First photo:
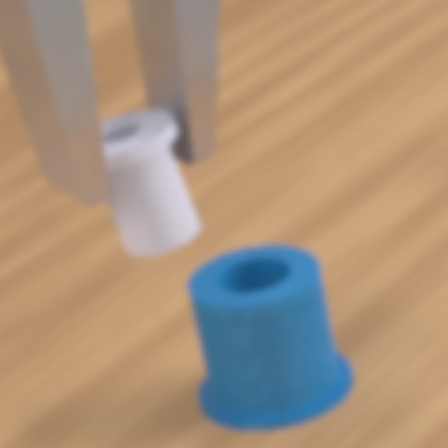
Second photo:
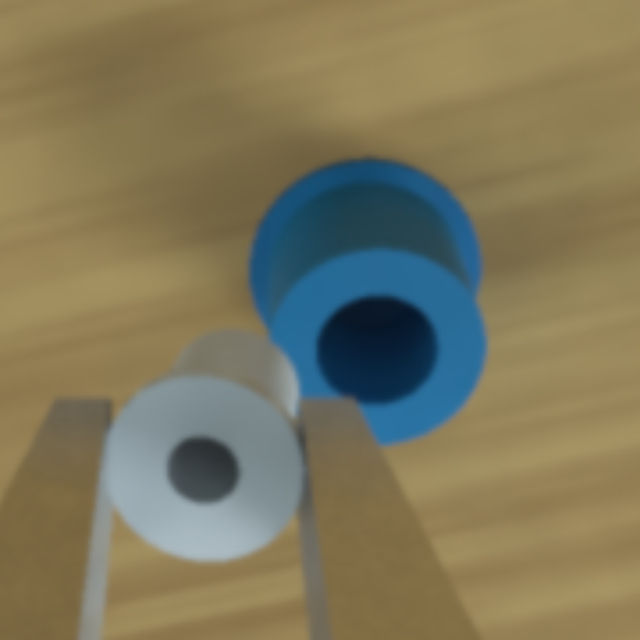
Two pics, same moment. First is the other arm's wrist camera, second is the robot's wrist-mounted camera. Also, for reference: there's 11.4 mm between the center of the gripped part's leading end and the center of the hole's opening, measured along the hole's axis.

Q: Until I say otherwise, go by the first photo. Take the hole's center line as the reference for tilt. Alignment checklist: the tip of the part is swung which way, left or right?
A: right
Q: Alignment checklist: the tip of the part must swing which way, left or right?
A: left
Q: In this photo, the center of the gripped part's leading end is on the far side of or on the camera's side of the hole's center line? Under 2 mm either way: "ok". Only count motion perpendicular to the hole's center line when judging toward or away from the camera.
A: Camera's side
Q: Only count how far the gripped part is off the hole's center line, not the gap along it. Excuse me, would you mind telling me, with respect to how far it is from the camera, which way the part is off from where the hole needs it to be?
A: Too near the camera
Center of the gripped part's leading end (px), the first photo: (163, 237)
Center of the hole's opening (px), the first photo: (253, 275)
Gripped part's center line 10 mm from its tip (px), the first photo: (138, 176)
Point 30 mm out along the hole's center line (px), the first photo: (216, 90)
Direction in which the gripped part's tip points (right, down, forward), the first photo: [0.22, 0.83, 0.52]
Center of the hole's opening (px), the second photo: (376, 351)
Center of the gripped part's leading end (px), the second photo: (233, 390)
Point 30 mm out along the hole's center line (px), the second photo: (404, 528)
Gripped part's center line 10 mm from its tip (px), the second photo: (216, 435)
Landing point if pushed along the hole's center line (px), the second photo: (236, 333)
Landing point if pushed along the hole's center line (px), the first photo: (178, 306)
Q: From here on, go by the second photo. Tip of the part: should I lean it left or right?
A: Left.
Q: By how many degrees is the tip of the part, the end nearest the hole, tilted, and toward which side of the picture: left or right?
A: 6° to the right
